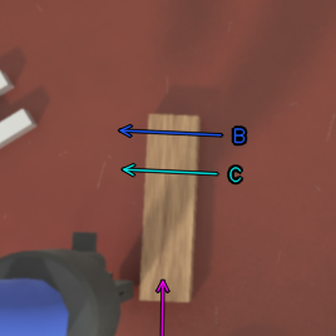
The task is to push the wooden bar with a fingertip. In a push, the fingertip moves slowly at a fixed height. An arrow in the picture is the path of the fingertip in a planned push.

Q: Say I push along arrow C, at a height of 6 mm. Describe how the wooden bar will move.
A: It slides, and turns counterclockwise by about 45° (seen from above).
